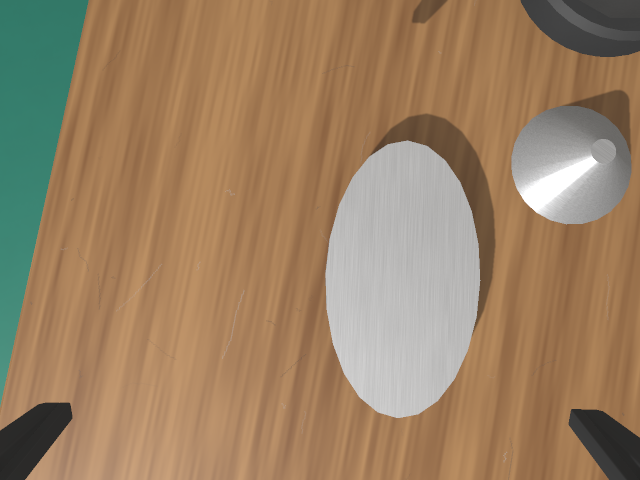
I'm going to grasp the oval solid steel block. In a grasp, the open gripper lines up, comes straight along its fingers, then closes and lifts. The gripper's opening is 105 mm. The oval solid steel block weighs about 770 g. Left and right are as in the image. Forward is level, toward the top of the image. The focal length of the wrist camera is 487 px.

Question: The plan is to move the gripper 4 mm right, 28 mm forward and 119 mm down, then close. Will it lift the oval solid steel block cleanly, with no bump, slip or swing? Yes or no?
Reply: No

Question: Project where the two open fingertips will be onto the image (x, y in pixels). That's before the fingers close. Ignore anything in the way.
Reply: (216, 271) and (445, 274)

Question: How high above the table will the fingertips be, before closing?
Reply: 9 mm
